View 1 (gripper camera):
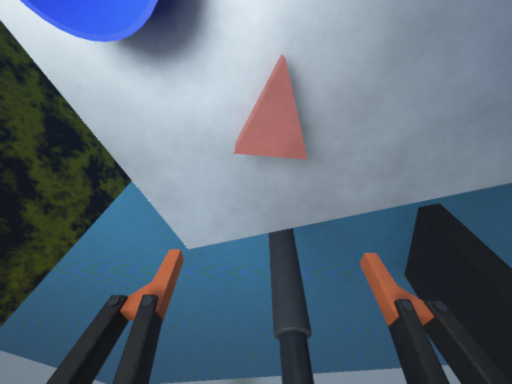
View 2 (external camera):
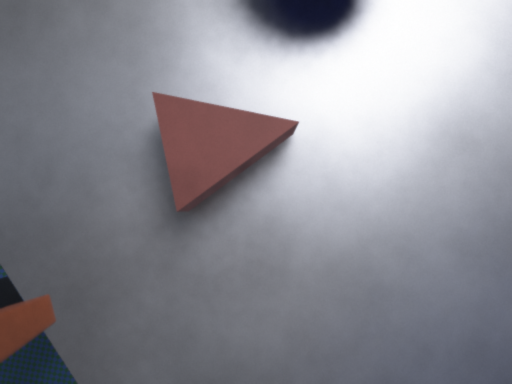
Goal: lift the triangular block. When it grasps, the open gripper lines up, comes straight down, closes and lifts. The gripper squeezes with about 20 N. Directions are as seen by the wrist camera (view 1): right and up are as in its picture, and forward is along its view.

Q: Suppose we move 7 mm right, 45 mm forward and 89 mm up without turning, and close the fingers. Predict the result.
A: The fingers miss it, and close on air.

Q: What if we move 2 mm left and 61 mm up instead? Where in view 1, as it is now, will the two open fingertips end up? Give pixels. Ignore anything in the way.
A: [179, 152] and [357, 155]

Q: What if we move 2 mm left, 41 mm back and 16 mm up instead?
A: [141, 245] and [412, 250]

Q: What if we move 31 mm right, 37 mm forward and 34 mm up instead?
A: [240, 196] and [377, 198]

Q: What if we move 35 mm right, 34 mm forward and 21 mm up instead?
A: [244, 213] and [384, 215]

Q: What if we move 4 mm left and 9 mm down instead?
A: [175, 270] and [355, 274]

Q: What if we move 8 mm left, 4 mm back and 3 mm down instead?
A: [166, 263] and [351, 266]

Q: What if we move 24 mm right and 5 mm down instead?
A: [222, 262] and [402, 265]

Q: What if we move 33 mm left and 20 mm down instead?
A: [126, 288] and [306, 291]
